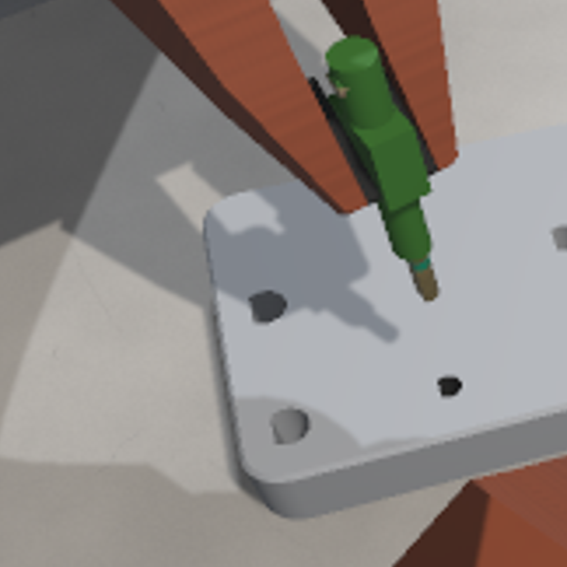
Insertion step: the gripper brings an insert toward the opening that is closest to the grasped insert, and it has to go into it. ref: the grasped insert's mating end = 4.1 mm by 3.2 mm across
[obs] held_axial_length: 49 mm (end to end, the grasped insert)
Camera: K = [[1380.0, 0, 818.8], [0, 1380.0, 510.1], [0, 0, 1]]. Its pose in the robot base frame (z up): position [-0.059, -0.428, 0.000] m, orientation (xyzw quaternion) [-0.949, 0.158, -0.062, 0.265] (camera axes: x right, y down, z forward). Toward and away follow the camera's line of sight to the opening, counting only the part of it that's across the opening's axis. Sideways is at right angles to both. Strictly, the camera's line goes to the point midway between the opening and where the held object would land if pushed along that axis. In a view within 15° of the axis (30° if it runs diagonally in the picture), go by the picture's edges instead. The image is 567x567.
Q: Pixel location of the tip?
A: (427, 293)

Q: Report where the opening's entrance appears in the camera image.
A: (447, 386)

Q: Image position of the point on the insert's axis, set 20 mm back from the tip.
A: (400, 207)

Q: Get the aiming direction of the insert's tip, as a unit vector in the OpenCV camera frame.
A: [-0.03, 0.52, 0.85]

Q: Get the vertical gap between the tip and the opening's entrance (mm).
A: 25

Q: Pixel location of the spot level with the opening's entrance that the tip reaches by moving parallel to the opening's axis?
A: (455, 382)

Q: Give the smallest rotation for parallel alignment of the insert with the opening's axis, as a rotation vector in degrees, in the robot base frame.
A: [0, 0, 0]

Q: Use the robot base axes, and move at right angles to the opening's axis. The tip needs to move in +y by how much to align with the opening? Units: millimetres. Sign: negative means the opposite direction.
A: 0

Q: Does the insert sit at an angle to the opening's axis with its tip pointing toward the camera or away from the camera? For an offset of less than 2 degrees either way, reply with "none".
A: none

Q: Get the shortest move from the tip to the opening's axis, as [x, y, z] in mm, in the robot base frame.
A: [-1.5, -0.4, 0.0]

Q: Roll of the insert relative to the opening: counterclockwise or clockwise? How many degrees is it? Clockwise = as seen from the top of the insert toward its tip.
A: Can't tell exactly from this view: somewhere between 10 degrees counterclockwise and 56 degrees counterclockwise. I'd look again from closer, or from another side.

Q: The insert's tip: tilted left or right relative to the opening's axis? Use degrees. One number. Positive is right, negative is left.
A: 0

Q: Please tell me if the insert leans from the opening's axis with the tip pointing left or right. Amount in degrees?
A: 0 degrees
